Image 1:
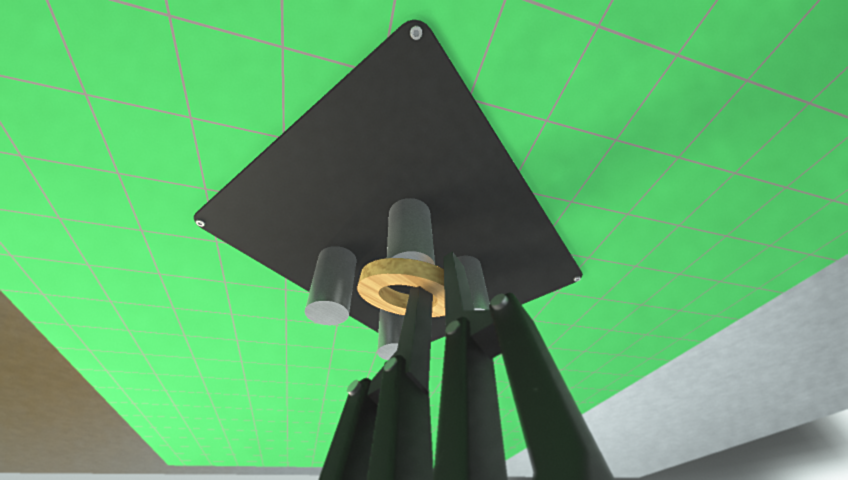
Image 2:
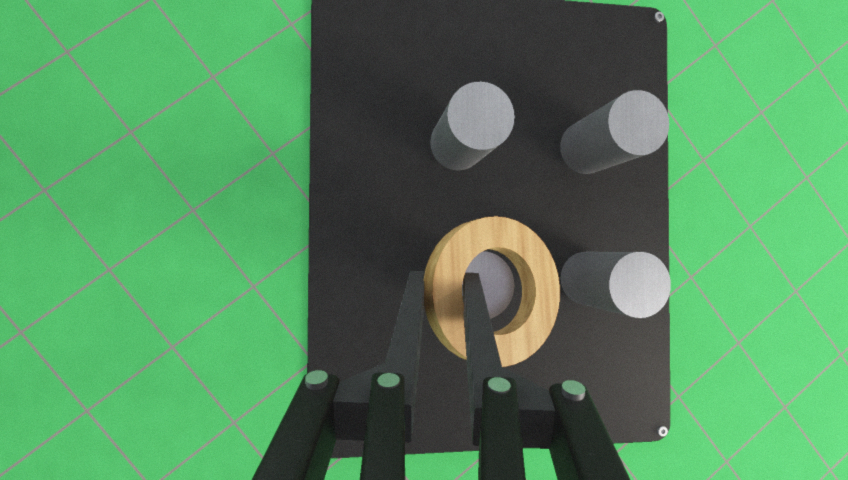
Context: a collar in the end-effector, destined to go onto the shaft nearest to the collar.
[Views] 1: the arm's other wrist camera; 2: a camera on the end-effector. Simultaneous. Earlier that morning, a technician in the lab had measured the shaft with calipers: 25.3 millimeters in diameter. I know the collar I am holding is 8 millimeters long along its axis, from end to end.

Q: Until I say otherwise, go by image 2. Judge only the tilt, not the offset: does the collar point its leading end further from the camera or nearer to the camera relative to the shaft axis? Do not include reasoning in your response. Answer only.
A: nearer
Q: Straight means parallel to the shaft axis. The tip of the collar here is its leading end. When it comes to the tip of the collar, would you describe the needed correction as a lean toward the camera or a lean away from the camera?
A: Away
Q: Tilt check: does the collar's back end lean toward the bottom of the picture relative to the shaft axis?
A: no
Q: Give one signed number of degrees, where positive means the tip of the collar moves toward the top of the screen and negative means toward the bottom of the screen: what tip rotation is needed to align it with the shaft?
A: 9
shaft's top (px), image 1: (410,268)
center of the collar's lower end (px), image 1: (410,283)
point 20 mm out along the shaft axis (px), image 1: (411,300)
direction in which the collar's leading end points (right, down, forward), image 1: [0.14, -0.83, 0.54]
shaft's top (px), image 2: (481,285)
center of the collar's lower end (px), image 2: (487,290)
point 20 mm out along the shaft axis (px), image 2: (496,290)
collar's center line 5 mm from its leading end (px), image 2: (495,290)
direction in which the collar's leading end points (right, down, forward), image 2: [-0.40, 0.09, 0.91]
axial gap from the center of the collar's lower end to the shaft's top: 10.4 mm
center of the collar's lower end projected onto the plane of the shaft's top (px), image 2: (480,288)
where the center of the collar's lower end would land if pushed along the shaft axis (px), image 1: (410,267)
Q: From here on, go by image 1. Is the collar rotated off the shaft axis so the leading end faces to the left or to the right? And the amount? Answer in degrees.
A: right, 10 degrees
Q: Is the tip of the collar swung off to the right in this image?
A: Yes.
